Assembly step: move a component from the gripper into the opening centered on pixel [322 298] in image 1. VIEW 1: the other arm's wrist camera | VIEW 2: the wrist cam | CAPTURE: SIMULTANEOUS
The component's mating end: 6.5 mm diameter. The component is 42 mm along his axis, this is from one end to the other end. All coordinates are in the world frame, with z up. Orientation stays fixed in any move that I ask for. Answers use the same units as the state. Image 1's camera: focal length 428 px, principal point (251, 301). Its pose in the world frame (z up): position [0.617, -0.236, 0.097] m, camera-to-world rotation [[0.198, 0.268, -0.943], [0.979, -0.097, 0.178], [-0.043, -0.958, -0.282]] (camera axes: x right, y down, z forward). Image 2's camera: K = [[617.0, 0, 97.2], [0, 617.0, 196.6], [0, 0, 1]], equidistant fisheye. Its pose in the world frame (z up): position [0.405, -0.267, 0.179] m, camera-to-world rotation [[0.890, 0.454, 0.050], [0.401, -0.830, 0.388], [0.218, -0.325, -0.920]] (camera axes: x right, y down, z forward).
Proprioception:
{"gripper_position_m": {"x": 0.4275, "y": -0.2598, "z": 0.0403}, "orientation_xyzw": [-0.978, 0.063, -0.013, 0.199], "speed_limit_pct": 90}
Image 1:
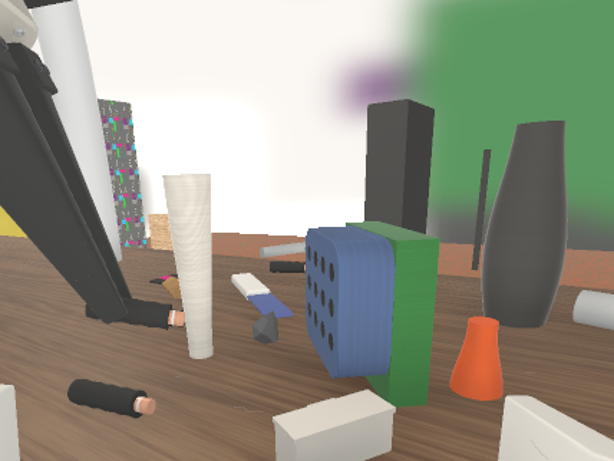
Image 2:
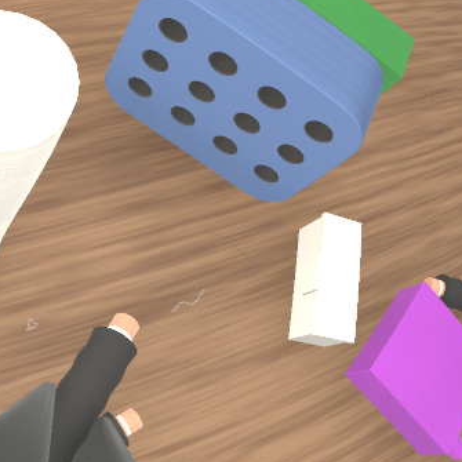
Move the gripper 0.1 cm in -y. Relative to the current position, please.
{"x": 0.0000, "y": -0.0010, "z": 0.0000}
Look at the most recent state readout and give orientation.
[-0.978, 0.063, -0.013, 0.199]
